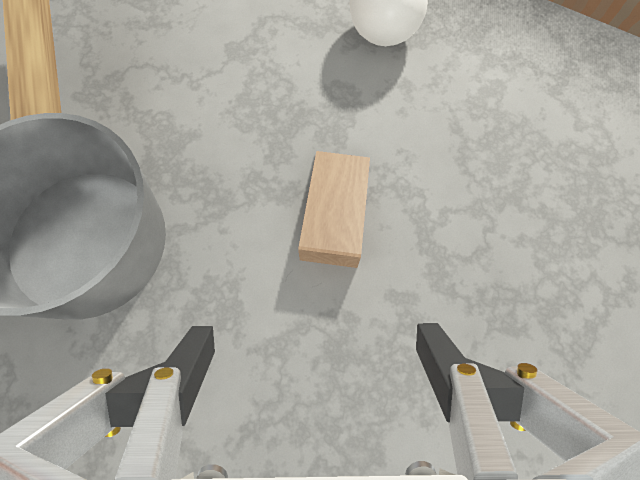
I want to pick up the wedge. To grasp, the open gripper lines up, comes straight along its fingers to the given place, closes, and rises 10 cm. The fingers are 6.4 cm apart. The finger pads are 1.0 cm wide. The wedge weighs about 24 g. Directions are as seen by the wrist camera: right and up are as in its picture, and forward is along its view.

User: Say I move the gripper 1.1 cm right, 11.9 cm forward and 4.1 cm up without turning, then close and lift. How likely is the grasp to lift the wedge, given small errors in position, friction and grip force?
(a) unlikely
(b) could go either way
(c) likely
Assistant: a
